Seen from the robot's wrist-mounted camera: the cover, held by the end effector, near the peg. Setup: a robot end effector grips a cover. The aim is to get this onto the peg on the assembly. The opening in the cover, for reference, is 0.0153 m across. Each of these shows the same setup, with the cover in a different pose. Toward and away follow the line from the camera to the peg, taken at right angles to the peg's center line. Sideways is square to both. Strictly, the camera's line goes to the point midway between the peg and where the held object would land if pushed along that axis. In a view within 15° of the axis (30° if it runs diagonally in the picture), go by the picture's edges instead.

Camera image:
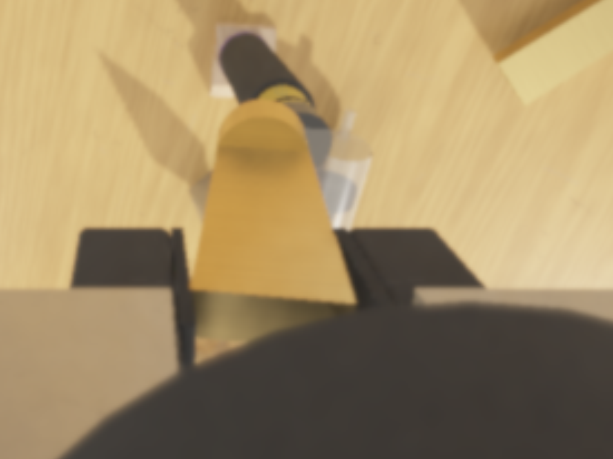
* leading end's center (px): x=261, y=142
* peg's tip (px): x=301, y=142
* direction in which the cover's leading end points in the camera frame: [0.12, -0.30, 0.95]

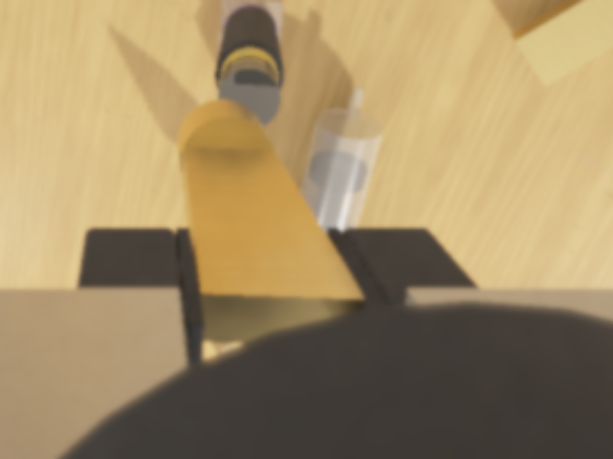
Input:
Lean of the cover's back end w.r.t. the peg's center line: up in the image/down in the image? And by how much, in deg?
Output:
0 degrees
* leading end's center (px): x=220, y=142
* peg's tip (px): x=248, y=99
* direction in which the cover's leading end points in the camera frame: [0.00, -0.30, 0.95]

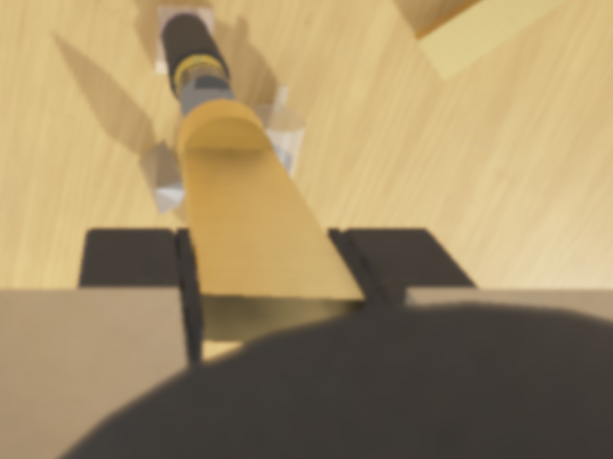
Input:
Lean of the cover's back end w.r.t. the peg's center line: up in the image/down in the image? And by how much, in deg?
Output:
0 degrees
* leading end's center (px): x=220, y=142
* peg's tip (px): x=207, y=102
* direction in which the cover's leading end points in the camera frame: [0.00, -0.30, 0.95]

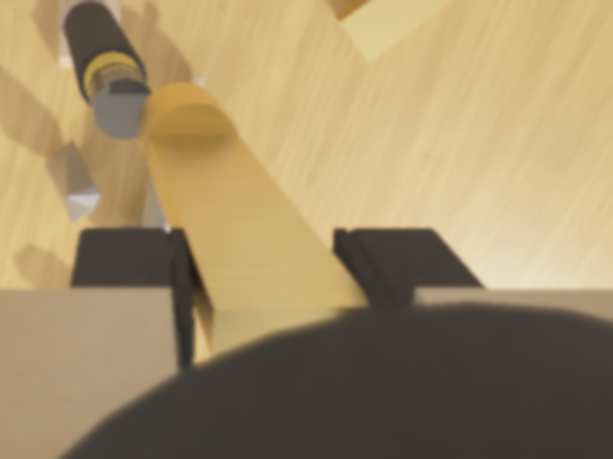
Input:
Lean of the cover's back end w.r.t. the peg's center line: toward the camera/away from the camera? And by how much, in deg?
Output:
away, 2 degrees
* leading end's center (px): x=180, y=125
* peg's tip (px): x=125, y=109
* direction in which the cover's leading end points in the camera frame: [-0.12, -0.36, 0.93]
